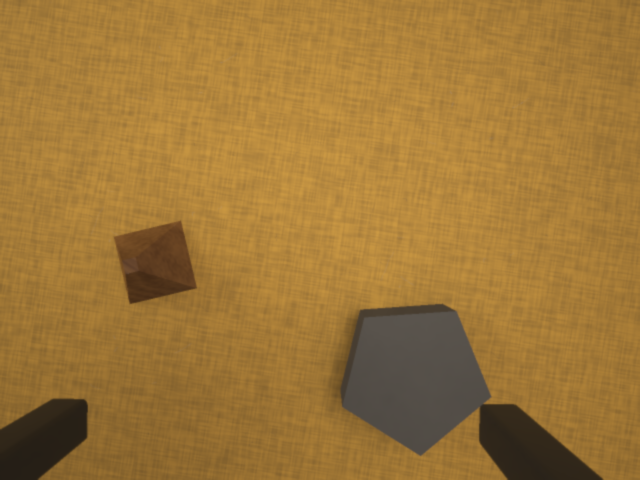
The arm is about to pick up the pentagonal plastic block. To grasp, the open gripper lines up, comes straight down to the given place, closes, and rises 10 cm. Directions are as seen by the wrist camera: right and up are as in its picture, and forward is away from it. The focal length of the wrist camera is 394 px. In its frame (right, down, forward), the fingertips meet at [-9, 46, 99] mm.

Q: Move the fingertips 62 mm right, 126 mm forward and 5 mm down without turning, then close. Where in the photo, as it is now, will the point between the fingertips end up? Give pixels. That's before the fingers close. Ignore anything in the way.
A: [411, 328]

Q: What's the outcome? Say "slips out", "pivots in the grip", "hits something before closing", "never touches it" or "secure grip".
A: secure grip
